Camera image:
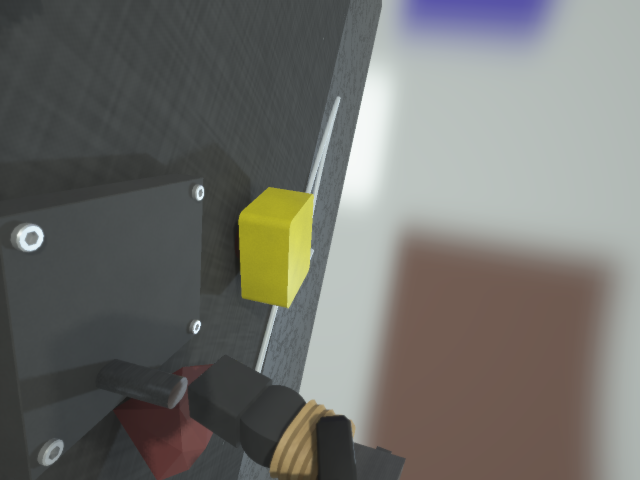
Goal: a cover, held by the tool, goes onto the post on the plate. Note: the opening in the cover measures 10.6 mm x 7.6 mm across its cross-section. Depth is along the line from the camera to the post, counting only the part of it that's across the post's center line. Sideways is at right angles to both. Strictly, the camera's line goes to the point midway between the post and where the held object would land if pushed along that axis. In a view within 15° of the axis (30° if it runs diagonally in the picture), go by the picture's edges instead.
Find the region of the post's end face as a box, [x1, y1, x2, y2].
[167, 377, 187, 408]

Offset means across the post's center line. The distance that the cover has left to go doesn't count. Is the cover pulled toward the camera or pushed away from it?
pushed

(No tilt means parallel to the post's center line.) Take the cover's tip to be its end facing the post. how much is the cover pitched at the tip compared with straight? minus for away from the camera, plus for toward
-9°

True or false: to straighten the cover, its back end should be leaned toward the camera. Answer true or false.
false

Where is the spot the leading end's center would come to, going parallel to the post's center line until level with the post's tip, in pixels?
(190, 379)

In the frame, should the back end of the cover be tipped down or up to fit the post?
up

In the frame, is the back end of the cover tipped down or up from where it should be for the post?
down

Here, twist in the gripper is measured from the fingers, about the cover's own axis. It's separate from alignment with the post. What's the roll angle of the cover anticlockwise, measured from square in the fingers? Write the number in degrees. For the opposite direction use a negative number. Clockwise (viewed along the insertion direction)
-17

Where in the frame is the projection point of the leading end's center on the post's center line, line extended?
(196, 398)

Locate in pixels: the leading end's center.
(208, 384)

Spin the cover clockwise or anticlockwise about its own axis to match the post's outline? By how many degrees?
clockwise, 10 degrees

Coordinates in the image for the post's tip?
(177, 392)

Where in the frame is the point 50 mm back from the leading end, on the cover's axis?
(349, 469)
